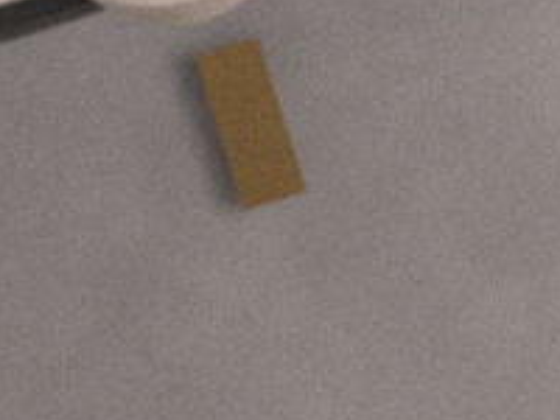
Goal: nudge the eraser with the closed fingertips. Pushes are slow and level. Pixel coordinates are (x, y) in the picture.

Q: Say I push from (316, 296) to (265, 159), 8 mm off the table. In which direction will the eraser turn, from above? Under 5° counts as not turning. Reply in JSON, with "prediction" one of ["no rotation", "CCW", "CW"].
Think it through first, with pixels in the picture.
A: In the picture, it goes mostly up.
The center of mass is at (251, 124).
The push's line passes through the center of mass.
Pushing up, through the center of mass, slides it with almost no turn.
Answer: {"prediction": "no rotation"}
